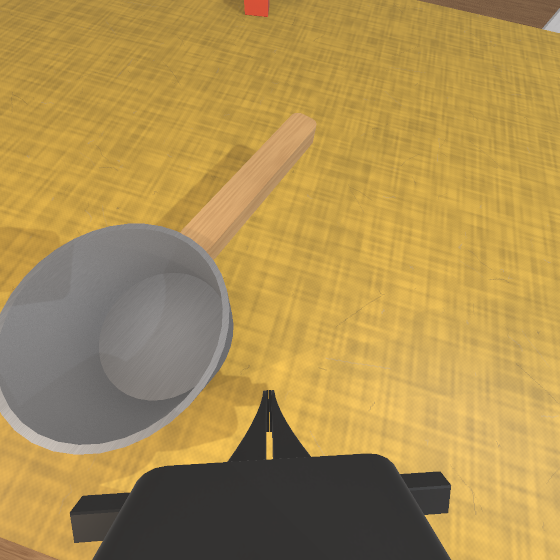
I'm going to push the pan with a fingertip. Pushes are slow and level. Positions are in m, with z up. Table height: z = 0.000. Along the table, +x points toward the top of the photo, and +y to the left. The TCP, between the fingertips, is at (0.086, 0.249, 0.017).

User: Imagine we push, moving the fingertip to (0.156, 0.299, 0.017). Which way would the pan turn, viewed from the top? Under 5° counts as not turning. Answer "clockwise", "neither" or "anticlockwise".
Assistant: anticlockwise
